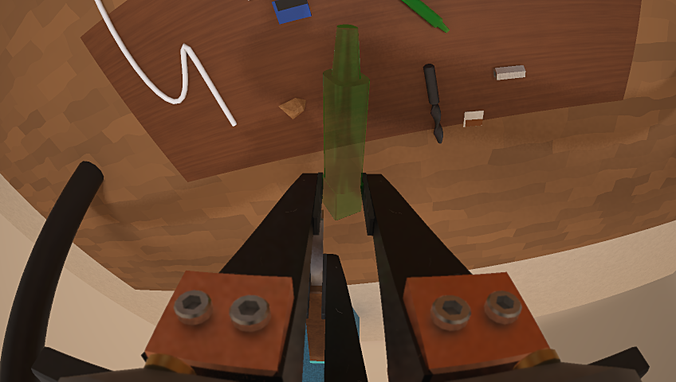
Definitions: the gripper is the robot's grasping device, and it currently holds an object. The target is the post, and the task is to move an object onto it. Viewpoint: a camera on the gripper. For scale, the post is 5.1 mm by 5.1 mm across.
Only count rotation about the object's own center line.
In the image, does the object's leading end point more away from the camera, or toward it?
Away
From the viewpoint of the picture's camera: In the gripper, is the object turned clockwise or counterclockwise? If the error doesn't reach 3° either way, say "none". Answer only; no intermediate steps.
Counterclockwise
